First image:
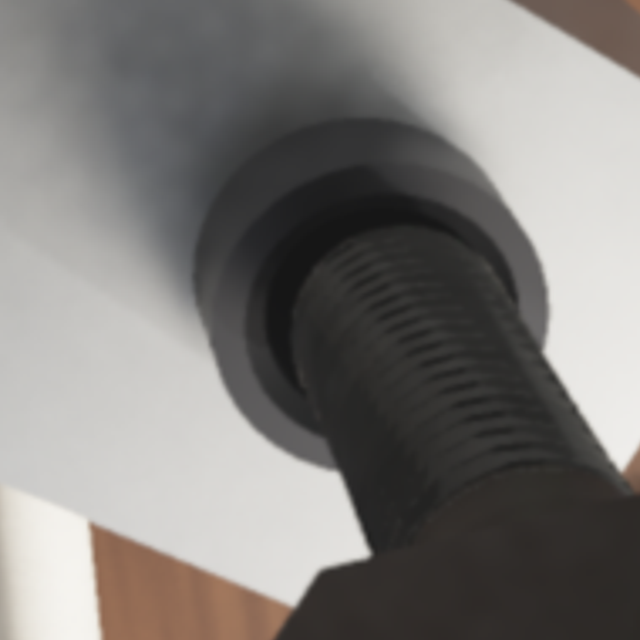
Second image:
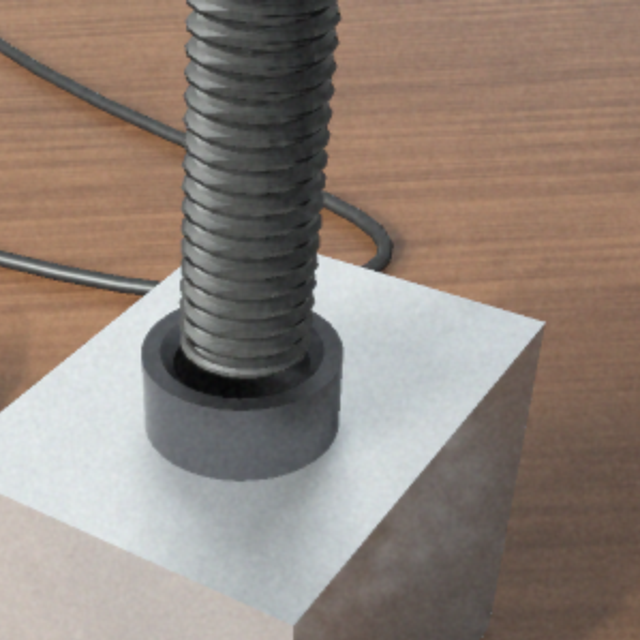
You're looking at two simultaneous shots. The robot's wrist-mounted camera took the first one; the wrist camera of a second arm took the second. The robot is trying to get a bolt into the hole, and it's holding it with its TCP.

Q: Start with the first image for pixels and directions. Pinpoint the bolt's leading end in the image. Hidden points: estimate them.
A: (399, 325)
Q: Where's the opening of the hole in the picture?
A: (384, 323)
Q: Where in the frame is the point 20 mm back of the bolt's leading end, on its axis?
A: (439, 404)
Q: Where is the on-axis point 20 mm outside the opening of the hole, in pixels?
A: (427, 410)
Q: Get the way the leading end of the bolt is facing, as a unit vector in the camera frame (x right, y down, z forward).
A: [-0.36, -0.39, 0.85]
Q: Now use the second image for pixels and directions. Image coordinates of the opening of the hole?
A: (241, 349)
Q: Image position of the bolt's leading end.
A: (244, 344)
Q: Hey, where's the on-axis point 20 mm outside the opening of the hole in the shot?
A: (242, 232)
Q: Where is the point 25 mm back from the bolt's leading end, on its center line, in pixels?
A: (252, 191)
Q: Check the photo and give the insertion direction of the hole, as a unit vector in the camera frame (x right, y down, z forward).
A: [0.05, 0.75, 0.66]
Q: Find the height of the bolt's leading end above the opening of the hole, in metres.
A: 0.0017
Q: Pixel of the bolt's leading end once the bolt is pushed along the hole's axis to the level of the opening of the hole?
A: (244, 353)
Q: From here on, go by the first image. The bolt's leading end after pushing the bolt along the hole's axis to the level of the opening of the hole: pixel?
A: (396, 318)
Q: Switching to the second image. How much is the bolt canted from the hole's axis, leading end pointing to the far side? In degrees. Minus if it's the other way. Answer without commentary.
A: -1
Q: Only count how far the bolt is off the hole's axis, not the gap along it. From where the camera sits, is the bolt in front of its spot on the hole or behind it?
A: in front
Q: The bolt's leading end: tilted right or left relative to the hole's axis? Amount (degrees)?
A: 2° left
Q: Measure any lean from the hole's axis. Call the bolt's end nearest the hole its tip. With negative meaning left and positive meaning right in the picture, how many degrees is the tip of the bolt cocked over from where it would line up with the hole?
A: -2°
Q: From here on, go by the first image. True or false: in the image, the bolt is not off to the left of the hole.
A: True
